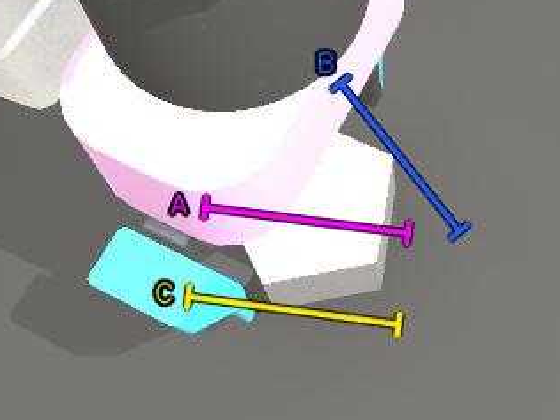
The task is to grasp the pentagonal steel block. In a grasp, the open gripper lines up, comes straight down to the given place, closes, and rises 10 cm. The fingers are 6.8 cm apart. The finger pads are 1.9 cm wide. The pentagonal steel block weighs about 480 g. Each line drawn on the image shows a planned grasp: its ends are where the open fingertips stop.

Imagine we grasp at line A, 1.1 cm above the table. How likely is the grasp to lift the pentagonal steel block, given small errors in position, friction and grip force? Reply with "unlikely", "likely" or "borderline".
likely
